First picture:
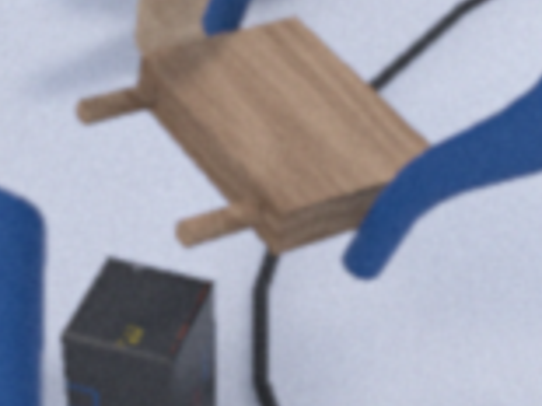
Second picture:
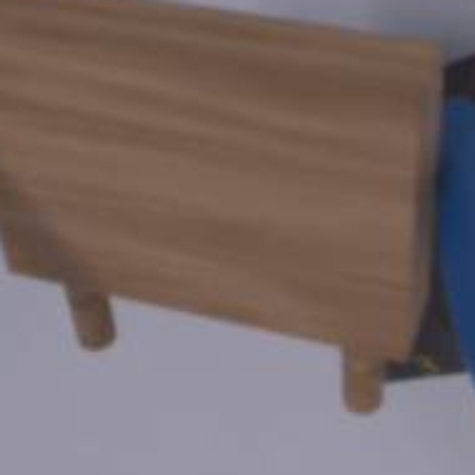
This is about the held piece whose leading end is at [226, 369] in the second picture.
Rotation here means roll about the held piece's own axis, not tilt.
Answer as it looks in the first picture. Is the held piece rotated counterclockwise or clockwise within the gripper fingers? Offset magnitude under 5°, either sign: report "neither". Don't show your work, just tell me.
Counterclockwise
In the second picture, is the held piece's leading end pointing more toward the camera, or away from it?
Away
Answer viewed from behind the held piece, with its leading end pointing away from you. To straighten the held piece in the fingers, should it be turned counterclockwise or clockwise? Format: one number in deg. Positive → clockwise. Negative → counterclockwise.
-16
